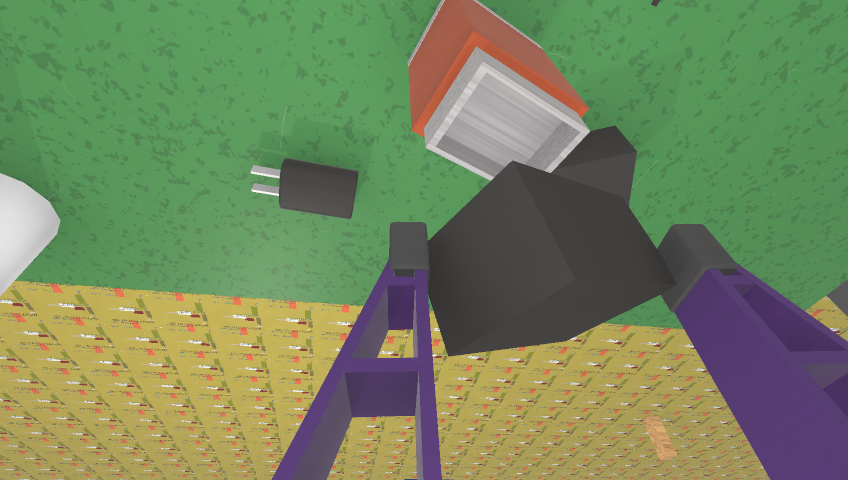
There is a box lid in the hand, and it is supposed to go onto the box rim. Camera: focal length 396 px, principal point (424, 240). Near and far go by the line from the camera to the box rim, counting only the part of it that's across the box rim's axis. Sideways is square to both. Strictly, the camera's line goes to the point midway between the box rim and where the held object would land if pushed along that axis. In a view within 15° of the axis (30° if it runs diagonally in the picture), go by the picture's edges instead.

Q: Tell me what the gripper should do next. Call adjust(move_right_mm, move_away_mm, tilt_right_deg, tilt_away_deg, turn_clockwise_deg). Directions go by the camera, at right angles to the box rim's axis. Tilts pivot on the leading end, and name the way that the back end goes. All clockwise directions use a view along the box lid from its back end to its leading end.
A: adjust(4.7, -4.7, -6, -21, -2)

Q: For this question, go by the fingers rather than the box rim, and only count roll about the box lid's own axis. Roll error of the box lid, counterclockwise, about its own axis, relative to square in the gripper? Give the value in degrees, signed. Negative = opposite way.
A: -32

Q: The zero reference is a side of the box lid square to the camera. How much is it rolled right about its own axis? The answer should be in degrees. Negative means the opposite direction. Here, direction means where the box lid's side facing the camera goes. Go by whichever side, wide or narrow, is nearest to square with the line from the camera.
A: -30
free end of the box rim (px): (507, 139)
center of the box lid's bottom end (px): (521, 223)
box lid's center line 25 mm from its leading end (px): (561, 304)
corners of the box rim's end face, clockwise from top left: (483, 61), (590, 131), (526, 199), (425, 147)
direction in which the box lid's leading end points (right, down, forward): [-0.29, -0.83, 0.47]

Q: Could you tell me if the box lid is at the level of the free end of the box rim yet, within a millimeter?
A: no
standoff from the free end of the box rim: 35.9 mm
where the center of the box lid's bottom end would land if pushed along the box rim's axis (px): (498, 156)
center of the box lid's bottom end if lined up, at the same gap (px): (534, 205)
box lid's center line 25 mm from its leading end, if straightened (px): (546, 293)
